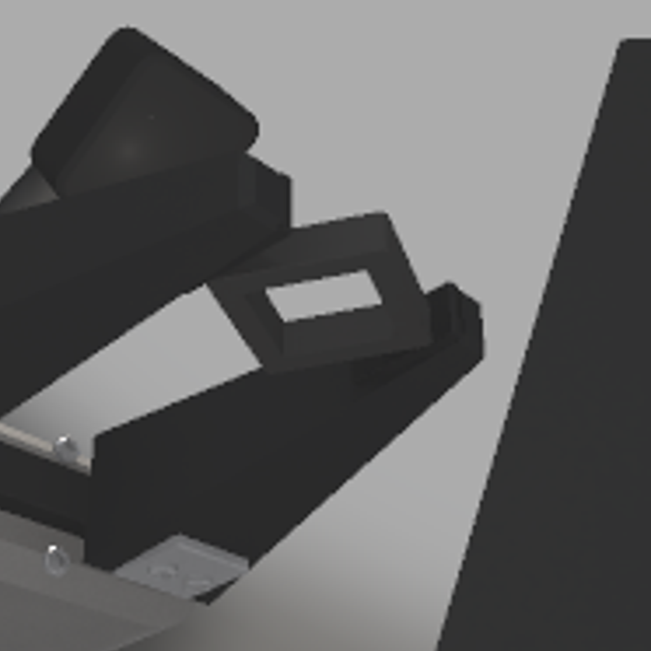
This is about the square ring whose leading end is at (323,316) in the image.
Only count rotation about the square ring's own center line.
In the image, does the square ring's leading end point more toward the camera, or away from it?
Toward

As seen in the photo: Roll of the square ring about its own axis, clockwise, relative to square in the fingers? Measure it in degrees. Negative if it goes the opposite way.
26.0

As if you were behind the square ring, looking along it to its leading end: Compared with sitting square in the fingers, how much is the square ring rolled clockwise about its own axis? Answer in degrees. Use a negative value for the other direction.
-26.0
